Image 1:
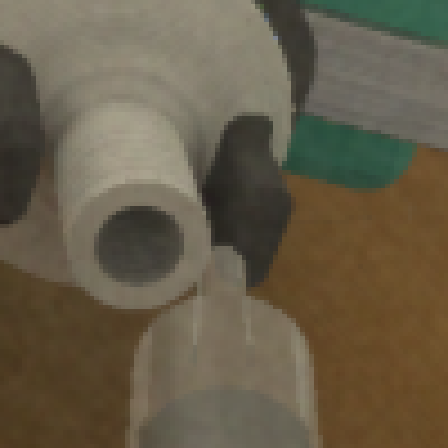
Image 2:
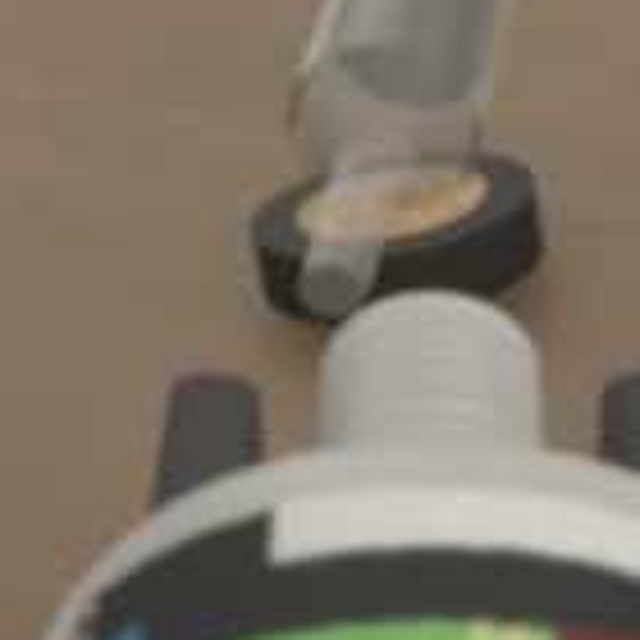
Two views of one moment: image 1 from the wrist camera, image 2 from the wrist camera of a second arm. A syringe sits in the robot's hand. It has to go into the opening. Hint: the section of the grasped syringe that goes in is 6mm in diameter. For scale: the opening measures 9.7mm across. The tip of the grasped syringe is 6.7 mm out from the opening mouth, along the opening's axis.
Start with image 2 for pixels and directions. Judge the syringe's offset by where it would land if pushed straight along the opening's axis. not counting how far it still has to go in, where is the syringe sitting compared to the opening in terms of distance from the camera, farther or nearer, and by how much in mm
nearer, 3 mm
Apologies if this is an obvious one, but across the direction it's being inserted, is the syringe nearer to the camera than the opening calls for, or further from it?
nearer
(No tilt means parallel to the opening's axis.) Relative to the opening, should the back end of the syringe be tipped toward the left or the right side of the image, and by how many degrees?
Toward the left side, 8.3 degrees
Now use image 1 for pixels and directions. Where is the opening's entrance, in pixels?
(139, 246)
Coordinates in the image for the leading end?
(221, 266)
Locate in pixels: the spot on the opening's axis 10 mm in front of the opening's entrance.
(150, 289)
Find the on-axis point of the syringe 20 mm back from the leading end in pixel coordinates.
(222, 355)
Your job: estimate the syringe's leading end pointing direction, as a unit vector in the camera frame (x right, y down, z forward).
[0.03, -0.23, 0.97]
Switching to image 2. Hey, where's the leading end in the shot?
(331, 291)
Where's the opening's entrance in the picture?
(430, 378)
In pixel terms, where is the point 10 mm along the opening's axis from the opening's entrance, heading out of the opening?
(430, 296)
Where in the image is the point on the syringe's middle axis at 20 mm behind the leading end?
(376, 152)
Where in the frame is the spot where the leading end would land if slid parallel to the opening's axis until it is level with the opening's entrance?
(327, 346)
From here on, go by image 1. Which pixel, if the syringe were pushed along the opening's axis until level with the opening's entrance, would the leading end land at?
(212, 238)
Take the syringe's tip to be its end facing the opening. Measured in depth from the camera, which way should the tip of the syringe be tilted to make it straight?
Toward the camera
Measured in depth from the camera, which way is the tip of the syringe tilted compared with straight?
Away from the camera
